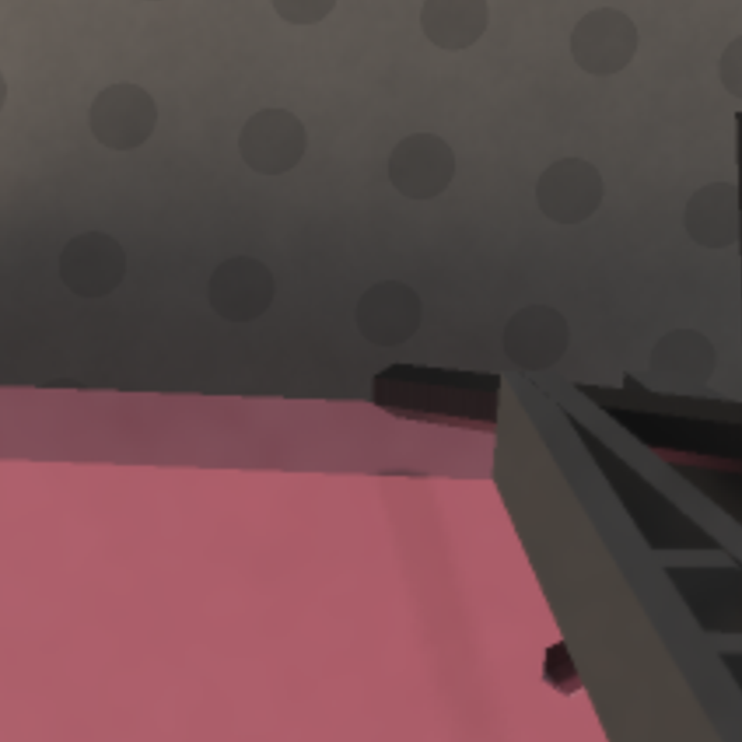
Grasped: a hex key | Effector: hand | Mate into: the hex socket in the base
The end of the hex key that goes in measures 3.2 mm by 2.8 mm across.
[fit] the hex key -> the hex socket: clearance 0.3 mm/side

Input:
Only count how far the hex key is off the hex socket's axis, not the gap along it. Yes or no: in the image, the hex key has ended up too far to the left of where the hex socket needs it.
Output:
Yes
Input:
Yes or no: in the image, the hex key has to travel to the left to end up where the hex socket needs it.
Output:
No
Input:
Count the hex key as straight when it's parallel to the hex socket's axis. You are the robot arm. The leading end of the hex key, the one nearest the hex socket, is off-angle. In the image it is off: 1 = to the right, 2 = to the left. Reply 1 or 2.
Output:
2
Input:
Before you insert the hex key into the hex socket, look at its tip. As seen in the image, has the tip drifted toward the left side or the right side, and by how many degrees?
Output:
The left side, 4.0 degrees
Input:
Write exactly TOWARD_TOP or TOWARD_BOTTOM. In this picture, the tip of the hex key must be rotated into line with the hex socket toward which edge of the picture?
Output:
TOWARD_TOP
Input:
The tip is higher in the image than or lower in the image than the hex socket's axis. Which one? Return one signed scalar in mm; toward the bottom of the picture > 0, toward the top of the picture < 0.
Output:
-18
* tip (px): (394, 390)
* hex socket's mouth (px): (573, 665)
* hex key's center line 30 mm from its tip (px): (656, 426)
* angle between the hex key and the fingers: 17.5°
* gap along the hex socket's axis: 3 mm
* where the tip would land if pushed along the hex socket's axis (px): (380, 379)
